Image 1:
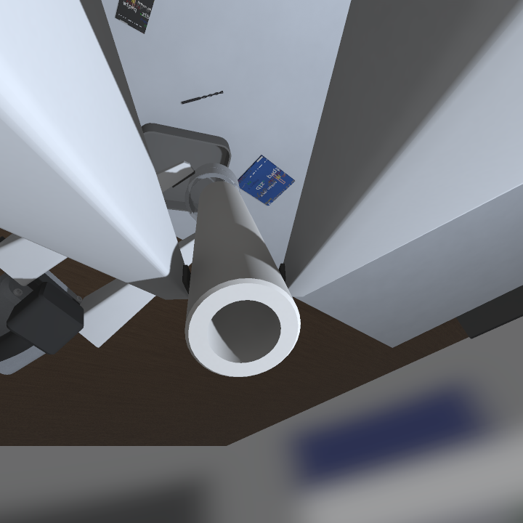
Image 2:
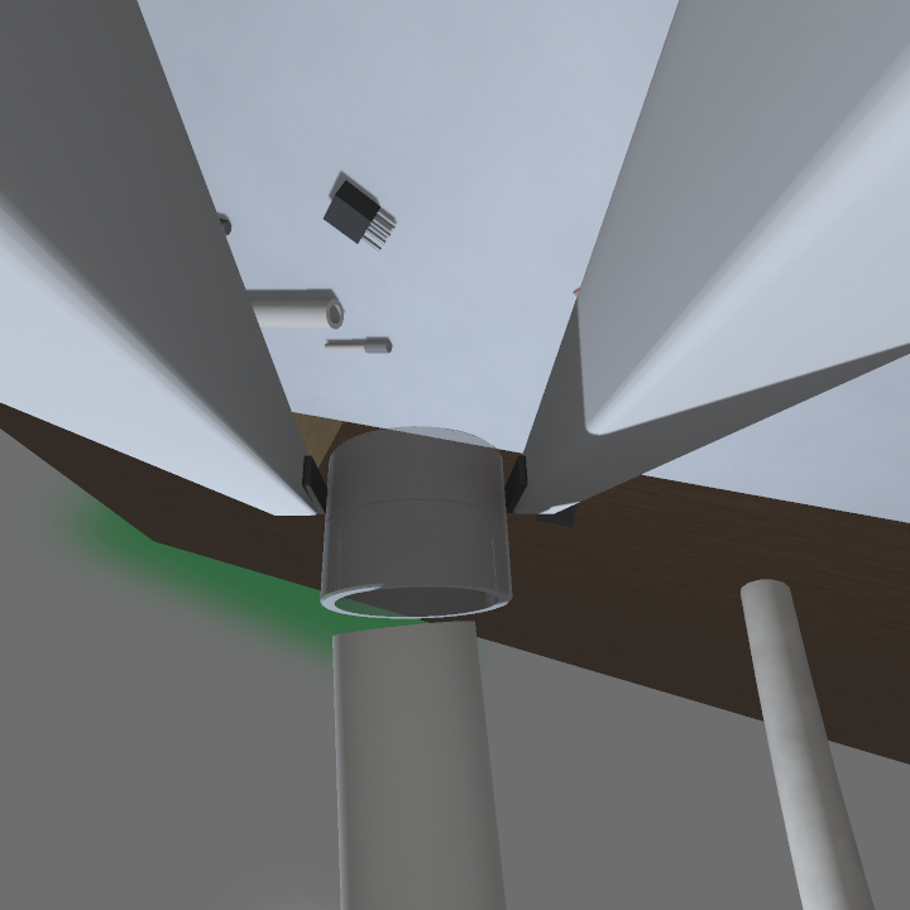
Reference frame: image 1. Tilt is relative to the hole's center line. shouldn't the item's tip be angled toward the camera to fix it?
yes
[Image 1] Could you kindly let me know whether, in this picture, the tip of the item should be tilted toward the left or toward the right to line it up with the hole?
The tip should be tilted toward the right.
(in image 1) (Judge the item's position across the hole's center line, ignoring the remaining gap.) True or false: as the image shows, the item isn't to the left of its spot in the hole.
True
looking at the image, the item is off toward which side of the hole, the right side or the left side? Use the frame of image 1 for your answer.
the right side
